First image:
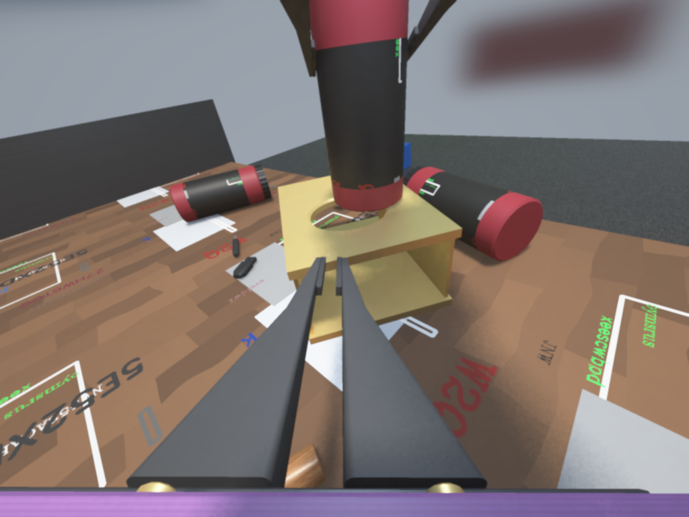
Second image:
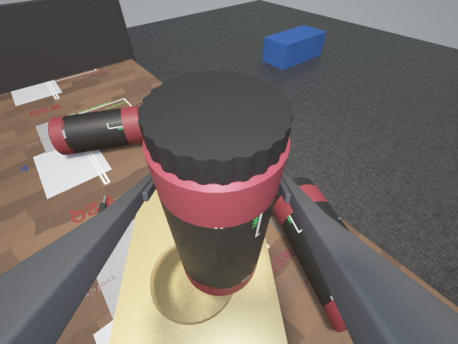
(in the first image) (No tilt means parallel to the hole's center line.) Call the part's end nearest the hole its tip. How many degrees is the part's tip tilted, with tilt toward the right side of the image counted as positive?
-2°
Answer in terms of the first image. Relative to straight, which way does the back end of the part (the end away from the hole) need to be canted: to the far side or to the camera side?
Far side
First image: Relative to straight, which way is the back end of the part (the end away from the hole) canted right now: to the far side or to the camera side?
Camera side
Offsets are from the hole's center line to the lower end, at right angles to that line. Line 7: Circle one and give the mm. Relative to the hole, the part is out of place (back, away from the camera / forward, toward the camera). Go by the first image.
Back, away from the camera, 16.8 mm
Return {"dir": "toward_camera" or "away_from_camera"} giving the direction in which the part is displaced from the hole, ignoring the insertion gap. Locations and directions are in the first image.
{"dir": "away_from_camera"}
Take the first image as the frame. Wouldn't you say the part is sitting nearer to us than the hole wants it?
No
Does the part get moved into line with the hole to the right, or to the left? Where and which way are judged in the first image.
left
